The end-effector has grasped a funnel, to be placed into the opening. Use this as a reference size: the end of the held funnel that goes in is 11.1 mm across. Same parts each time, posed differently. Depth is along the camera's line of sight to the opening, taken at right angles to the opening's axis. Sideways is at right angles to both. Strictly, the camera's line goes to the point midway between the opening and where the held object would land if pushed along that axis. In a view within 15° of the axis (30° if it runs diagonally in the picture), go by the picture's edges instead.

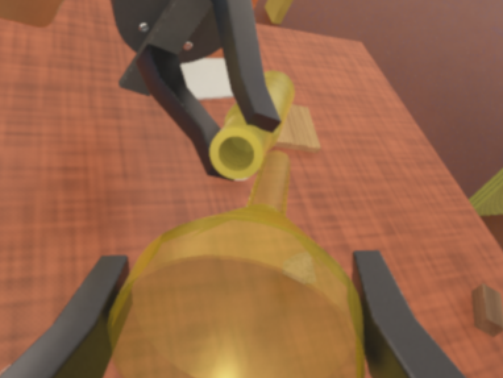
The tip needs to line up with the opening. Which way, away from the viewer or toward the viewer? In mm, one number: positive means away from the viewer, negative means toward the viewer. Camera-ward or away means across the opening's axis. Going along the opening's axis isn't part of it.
7.1

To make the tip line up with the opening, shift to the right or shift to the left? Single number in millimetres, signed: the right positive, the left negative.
-13.1
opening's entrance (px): x=236, y=153
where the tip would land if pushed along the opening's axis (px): x=280, y=152
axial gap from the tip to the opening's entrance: 9.6 mm

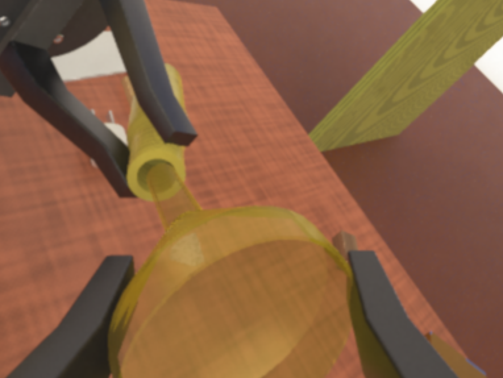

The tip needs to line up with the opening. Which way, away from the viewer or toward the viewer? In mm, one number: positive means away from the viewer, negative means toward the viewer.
3.9

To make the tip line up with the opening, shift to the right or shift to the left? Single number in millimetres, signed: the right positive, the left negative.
-1.4

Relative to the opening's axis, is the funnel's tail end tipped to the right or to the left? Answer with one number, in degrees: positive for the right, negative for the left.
14.2
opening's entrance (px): x=156, y=176
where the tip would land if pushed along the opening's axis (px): x=161, y=165
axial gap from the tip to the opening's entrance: 7.9 mm

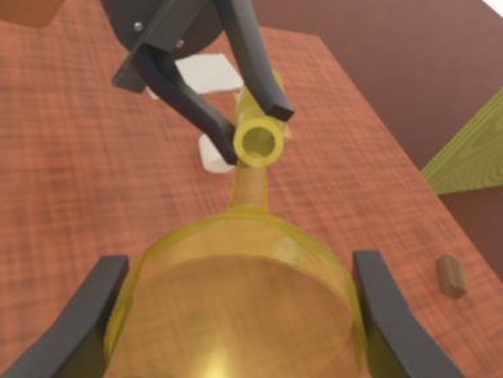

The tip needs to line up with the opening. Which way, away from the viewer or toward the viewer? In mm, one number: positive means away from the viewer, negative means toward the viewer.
1.4

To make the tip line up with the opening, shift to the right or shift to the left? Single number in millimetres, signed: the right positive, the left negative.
1.8
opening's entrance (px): x=258, y=142
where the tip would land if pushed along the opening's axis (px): x=254, y=138
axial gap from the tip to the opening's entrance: 24.9 mm

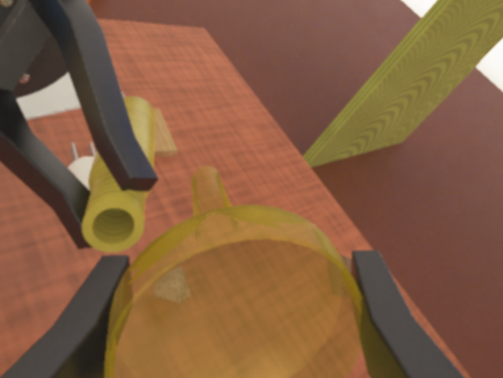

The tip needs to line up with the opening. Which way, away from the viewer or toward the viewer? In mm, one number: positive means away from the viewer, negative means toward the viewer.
14.4

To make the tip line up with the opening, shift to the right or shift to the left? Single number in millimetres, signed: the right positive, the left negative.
-27.7

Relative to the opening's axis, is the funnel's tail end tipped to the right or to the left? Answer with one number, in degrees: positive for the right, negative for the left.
0.8
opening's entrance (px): x=113, y=226
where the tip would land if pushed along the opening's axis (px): x=205, y=178
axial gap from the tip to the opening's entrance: 0.3 mm

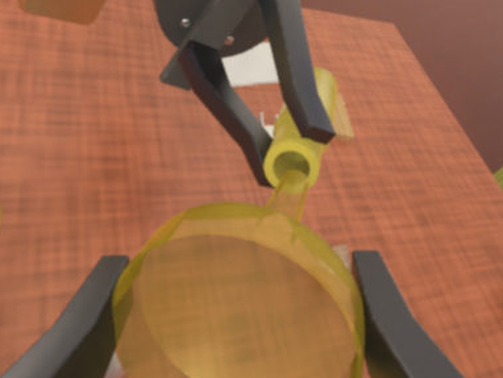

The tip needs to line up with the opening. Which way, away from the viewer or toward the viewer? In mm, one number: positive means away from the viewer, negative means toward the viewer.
-1.0

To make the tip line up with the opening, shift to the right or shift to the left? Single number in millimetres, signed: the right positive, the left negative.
-2.4

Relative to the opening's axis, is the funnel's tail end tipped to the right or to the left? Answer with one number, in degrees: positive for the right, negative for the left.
-3.0
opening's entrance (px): x=291, y=168
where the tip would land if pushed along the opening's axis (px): x=297, y=173
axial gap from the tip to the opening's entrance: 7.1 mm

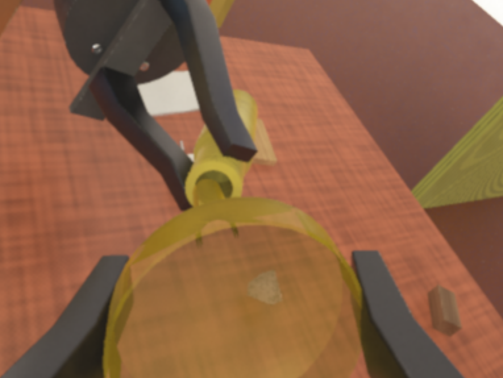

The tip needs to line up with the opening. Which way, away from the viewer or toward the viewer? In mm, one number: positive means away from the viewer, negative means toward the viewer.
-0.7

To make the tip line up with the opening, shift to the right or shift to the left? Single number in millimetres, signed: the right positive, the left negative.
1.8

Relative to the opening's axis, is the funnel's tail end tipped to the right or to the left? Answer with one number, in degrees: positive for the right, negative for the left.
12.6
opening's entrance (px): x=213, y=188
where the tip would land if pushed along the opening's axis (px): x=207, y=188
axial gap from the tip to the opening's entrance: 2.6 mm

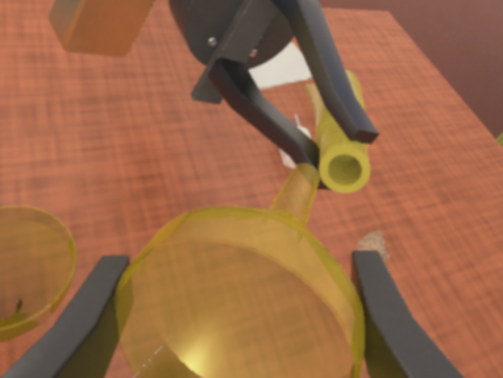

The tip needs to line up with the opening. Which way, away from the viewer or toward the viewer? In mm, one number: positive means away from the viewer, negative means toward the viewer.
8.8

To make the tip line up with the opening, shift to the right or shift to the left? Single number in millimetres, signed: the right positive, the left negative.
13.0

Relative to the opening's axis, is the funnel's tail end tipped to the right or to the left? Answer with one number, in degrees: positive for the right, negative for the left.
-9.4
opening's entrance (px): x=344, y=170
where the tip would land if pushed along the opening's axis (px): x=308, y=146
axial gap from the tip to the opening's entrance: 22.6 mm

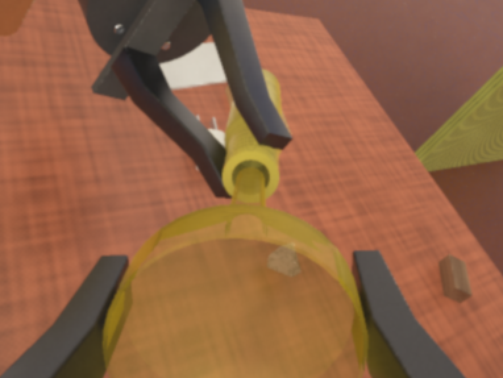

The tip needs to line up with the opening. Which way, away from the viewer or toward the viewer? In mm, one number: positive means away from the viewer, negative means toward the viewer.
0.0

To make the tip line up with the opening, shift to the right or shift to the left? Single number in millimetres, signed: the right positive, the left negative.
0.0

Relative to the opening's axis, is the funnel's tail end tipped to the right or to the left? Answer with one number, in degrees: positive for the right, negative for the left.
0.0
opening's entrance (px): x=250, y=177
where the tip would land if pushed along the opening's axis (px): x=250, y=177
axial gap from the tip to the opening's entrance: 1.8 mm
